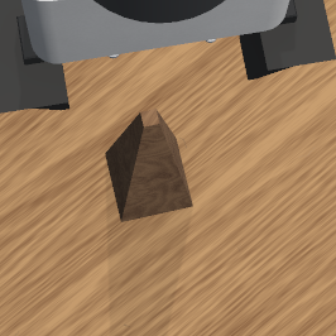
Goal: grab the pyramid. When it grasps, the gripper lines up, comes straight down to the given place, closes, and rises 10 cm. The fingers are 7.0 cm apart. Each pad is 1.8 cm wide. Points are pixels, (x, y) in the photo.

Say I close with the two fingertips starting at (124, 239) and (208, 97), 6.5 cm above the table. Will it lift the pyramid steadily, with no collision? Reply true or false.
false
